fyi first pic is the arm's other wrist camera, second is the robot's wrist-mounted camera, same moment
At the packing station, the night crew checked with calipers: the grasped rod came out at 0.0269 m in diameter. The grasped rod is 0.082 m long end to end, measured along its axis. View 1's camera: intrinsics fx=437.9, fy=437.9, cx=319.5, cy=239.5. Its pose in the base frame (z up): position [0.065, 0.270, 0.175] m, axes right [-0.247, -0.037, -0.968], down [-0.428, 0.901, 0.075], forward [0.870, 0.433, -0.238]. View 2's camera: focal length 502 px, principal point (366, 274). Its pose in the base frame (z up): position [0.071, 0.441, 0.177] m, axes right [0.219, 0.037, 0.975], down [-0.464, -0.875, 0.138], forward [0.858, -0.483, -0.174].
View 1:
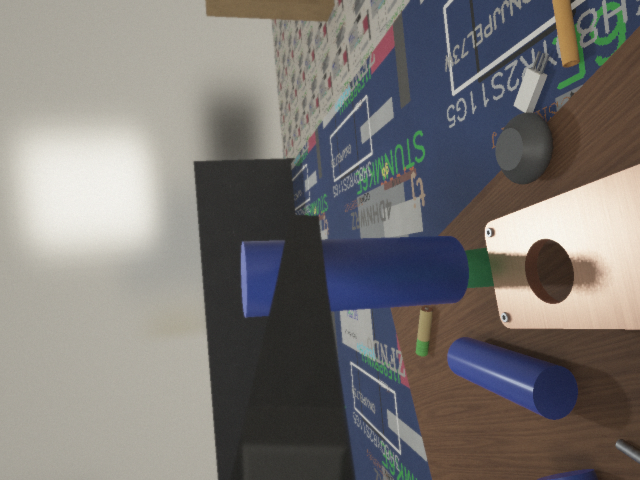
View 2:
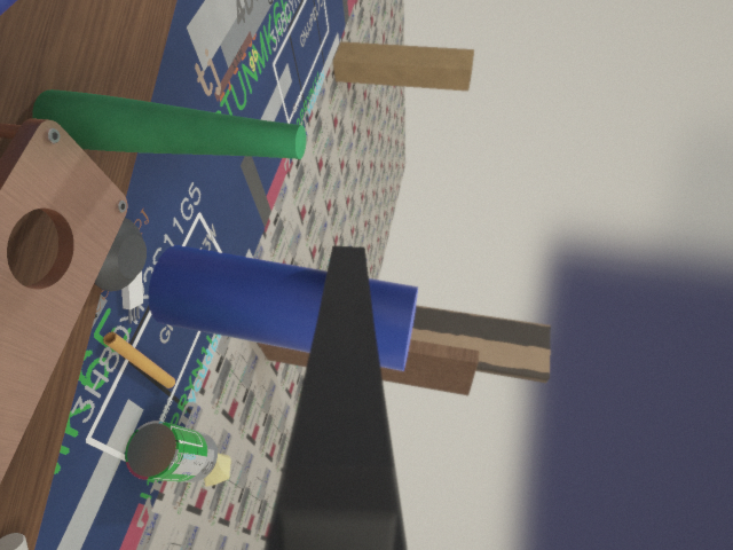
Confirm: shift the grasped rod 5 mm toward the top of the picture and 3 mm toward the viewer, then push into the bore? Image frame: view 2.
Not yet. Tilt the grasped rod's tail end 2° toward the viewer, pivoting on its tip. Then make that move, and guide it straight in.
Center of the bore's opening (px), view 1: (547, 271)
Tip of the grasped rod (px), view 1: (449, 269)
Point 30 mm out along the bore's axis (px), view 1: (487, 277)
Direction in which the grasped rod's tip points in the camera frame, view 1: [0.97, -0.03, 0.24]
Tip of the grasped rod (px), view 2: (171, 284)
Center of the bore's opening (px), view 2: (43, 248)
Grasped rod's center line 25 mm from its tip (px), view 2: (241, 297)
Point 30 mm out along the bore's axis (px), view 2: (119, 260)
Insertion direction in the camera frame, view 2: [-0.98, -0.14, 0.17]
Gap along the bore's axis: 49 mm
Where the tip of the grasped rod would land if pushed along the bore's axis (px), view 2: (47, 265)
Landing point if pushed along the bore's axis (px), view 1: (552, 259)
